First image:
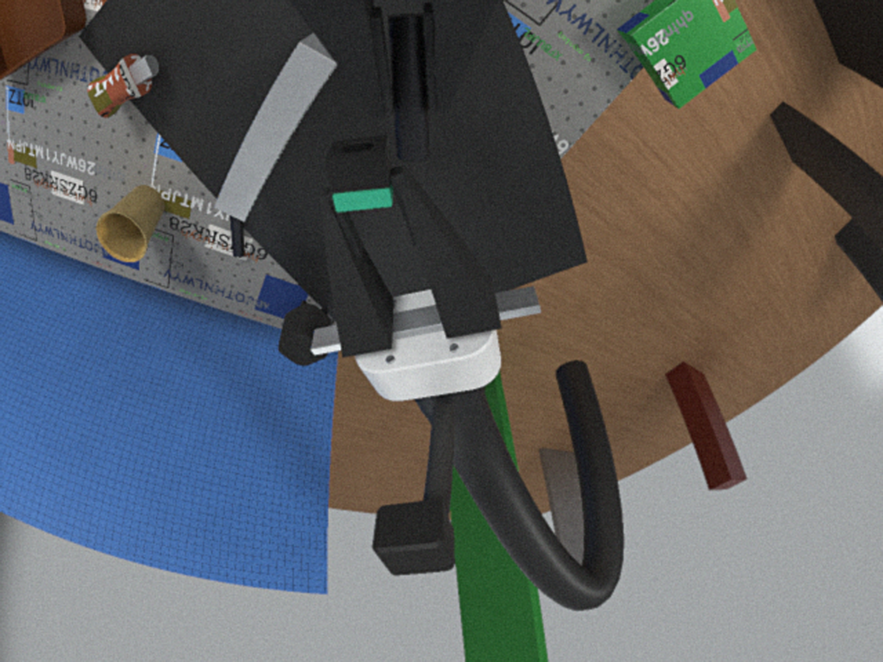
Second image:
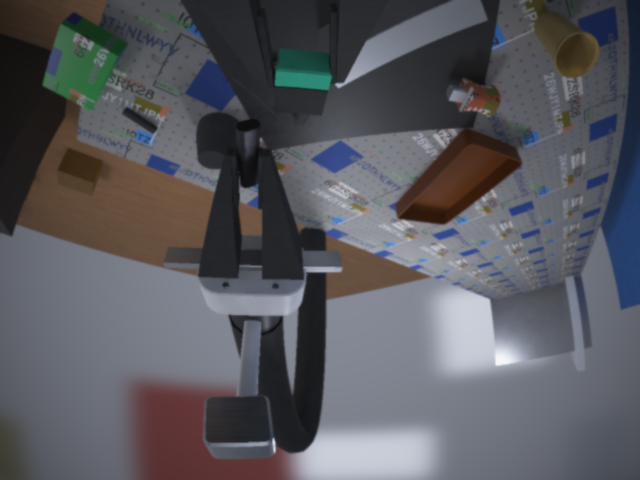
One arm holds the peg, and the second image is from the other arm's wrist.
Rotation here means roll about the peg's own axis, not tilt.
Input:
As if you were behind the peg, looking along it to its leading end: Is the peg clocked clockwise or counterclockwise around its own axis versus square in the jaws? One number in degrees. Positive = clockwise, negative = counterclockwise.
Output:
22
